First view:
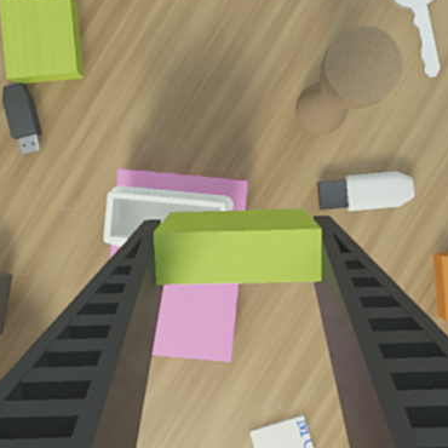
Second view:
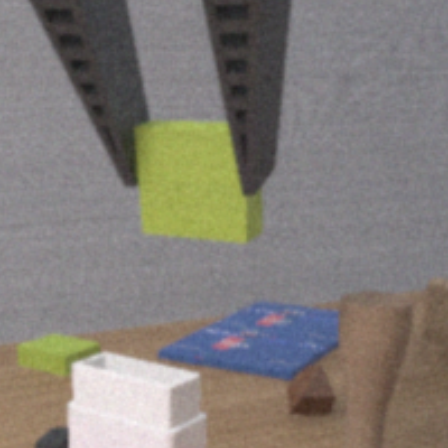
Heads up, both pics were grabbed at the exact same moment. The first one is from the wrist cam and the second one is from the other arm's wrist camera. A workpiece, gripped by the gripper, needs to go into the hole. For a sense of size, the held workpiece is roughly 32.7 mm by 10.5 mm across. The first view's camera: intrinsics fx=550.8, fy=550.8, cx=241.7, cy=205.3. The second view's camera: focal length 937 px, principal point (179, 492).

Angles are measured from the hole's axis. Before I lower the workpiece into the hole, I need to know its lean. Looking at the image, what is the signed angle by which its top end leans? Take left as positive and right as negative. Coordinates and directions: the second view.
3.7°
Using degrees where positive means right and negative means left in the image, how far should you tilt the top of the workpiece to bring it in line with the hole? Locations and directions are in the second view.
3.7°
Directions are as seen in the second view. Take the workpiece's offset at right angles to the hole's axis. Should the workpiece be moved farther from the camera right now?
Yes
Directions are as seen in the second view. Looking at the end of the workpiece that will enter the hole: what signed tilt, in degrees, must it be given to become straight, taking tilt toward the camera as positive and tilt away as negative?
5.8°
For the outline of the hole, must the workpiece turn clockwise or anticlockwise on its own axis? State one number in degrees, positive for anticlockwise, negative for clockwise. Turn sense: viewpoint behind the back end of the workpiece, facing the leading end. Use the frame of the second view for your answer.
-6.7
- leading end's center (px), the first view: (237, 231)
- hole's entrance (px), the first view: (165, 222)
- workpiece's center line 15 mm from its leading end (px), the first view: (237, 243)
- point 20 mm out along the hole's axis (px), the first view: (156, 225)
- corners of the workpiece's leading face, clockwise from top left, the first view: (170, 211), (303, 208), (303, 250), (172, 253)
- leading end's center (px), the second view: (202, 233)
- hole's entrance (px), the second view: (135, 368)
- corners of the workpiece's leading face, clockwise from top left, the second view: (142, 233), (161, 224), (263, 233), (246, 243)
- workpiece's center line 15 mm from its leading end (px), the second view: (199, 178)
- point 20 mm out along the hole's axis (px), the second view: (134, 305)
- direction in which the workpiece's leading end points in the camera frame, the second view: [0.06, 0.86, 0.51]
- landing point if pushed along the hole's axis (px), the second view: (199, 381)
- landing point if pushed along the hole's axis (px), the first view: (236, 223)
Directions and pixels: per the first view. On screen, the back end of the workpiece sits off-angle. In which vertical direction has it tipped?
Down
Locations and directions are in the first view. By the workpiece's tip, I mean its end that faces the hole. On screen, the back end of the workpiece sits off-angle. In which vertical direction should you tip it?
Up
